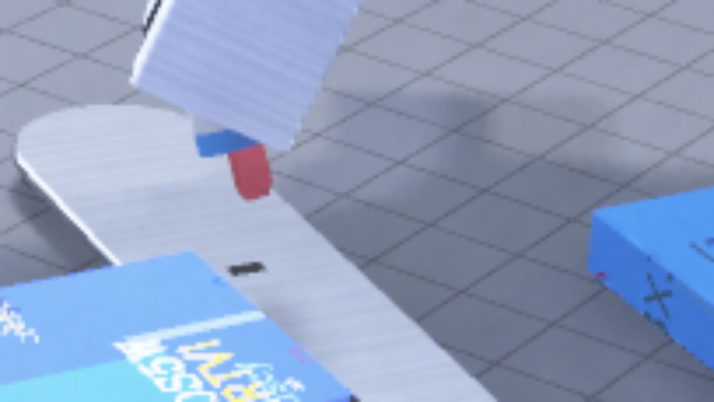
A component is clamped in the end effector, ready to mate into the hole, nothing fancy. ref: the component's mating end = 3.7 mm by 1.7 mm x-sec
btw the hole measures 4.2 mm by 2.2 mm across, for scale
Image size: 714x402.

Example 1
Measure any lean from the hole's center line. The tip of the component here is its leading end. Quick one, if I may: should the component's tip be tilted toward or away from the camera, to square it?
Away
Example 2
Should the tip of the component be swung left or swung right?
It should be swung left.
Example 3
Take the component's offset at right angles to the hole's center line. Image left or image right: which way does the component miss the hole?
Image right
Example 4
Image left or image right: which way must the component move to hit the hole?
Image left
